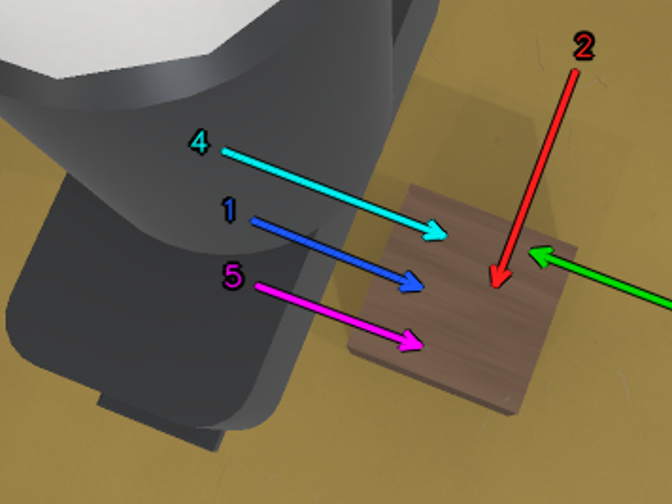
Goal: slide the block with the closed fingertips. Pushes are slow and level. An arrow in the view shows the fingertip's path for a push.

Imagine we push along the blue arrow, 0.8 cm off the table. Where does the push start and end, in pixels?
From (253, 220) to (419, 287)

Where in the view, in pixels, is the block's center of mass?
(460, 302)

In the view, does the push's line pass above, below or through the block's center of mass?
Through it

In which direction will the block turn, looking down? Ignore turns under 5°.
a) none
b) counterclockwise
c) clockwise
a
